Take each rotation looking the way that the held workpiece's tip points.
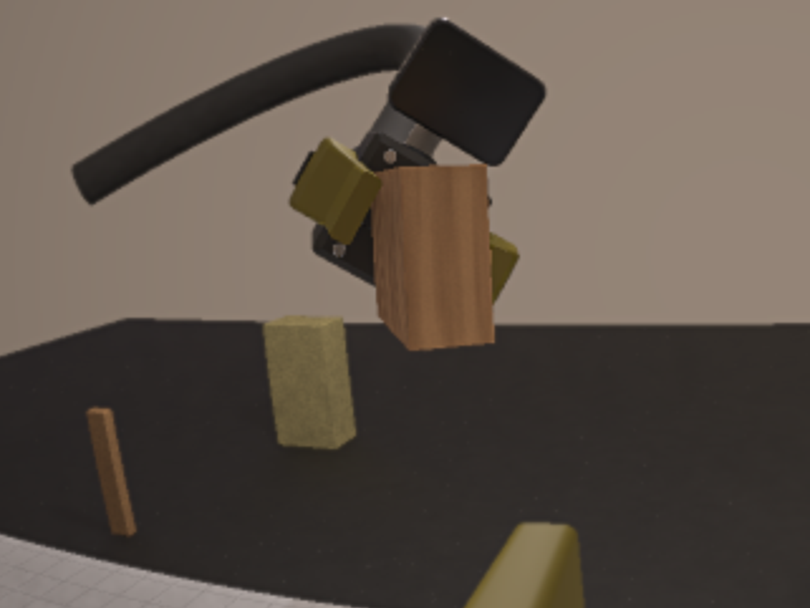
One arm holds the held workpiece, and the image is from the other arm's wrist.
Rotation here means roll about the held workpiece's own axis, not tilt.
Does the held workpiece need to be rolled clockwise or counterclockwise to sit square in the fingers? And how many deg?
32 degrees counterclockwise
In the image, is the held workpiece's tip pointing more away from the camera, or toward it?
Toward
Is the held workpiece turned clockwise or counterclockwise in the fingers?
Clockwise
